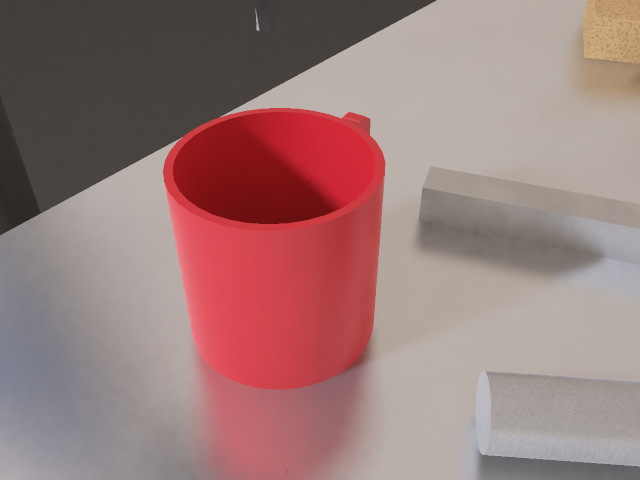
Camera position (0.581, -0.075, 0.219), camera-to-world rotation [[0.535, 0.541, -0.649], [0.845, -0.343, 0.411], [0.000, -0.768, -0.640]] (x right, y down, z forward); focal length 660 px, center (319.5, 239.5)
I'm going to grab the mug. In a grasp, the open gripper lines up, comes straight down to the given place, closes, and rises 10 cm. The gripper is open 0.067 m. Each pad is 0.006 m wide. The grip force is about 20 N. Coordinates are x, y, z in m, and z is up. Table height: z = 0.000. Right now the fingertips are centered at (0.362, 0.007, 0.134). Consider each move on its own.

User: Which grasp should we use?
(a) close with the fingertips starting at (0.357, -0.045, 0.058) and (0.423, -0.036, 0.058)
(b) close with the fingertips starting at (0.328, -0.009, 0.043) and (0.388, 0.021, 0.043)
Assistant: (b)
